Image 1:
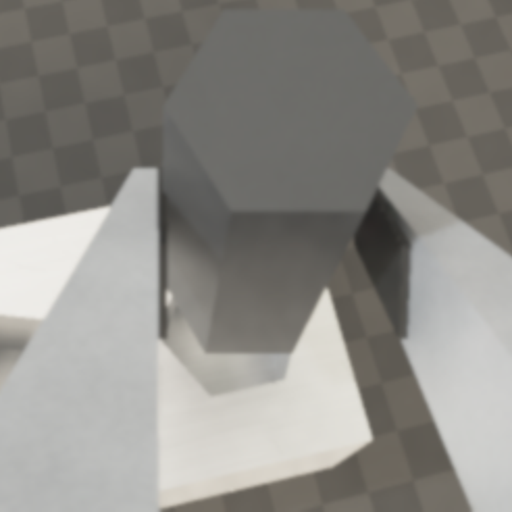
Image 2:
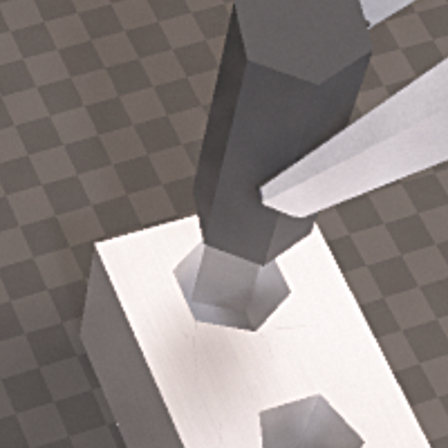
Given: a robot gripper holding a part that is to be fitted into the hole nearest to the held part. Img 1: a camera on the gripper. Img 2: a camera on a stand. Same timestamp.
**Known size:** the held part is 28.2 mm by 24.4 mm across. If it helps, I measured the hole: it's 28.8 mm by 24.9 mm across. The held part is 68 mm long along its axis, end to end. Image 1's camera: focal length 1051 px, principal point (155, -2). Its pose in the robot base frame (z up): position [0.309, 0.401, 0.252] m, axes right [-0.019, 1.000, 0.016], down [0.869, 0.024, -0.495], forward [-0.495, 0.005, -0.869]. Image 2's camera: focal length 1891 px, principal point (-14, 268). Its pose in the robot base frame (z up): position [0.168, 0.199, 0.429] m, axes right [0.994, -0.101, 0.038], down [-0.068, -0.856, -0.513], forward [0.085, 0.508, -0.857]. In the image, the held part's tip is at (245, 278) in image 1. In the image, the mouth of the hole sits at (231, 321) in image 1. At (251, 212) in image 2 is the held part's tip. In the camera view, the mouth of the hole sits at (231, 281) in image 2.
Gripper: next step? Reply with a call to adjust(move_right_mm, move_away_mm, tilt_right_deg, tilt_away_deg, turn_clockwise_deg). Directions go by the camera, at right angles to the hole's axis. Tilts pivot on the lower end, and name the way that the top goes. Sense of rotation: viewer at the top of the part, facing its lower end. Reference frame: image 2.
adjust(0.2, 0.1, 0, 1, -12)
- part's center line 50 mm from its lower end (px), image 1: (274, 167)
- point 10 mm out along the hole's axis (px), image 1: (235, 309)
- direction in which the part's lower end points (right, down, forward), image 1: [0.00, 0.51, 0.86]
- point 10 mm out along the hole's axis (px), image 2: (238, 259)
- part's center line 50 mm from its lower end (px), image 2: (287, 81)
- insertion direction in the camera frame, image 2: [-0.04, 0.51, 0.86]
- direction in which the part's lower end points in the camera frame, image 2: [-0.02, 0.50, 0.87]
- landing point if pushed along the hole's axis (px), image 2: (230, 281)
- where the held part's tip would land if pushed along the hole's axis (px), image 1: (231, 320)
